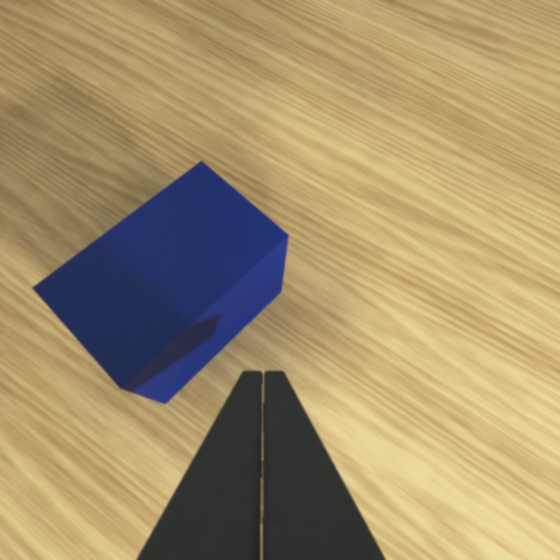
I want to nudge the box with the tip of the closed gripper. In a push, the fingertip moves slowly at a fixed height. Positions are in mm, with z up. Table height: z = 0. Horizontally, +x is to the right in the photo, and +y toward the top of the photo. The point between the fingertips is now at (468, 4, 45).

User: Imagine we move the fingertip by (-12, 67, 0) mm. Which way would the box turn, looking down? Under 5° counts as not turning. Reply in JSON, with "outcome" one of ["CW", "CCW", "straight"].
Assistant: {"outcome": "CCW"}
